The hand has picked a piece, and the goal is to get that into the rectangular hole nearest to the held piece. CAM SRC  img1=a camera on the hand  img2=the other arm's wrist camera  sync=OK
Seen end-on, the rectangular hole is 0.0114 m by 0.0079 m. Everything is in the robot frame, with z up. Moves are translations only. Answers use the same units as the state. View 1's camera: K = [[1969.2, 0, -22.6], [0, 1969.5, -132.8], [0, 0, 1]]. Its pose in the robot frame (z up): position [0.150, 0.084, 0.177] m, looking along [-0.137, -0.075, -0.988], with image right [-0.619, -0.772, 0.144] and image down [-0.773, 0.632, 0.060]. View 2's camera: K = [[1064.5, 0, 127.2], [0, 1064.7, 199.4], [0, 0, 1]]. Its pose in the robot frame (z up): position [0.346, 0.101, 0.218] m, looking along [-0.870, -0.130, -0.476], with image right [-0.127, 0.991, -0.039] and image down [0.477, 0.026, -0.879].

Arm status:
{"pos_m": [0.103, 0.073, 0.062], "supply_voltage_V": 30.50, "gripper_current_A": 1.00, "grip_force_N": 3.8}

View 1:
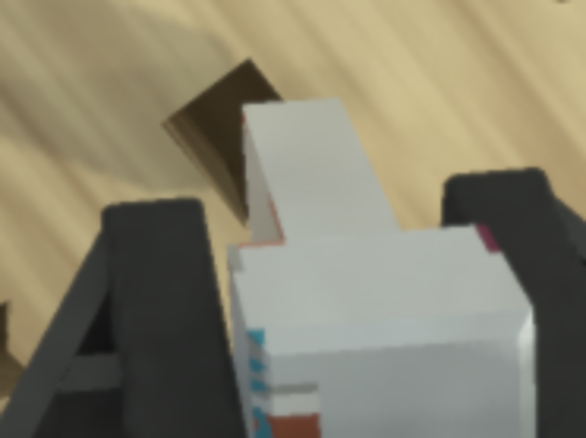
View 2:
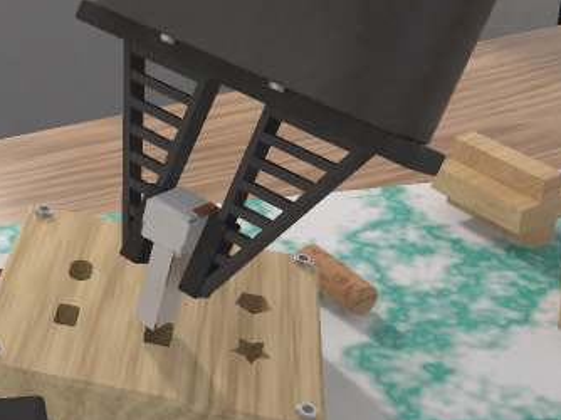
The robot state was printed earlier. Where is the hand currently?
[0.103, 0.073, 0.062]
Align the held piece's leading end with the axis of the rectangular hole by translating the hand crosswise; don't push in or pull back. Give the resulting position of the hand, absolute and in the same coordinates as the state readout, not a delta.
[0.105, 0.075, 0.062]
